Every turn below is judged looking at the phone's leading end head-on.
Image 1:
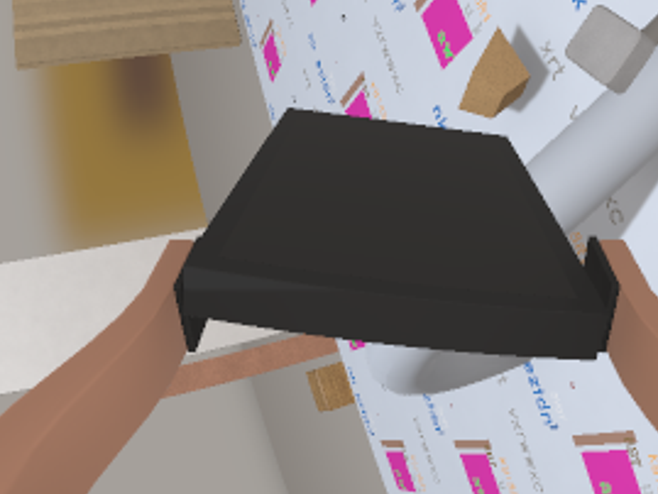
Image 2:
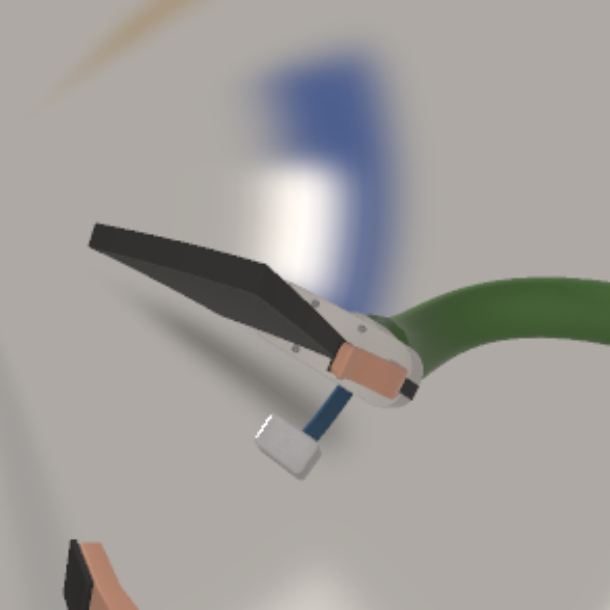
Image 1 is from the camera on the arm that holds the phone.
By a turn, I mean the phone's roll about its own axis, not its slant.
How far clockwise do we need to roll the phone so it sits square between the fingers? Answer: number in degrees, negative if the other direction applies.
+8

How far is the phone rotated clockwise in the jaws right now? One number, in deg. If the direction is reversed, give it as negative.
-8

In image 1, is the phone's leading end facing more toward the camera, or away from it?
Away
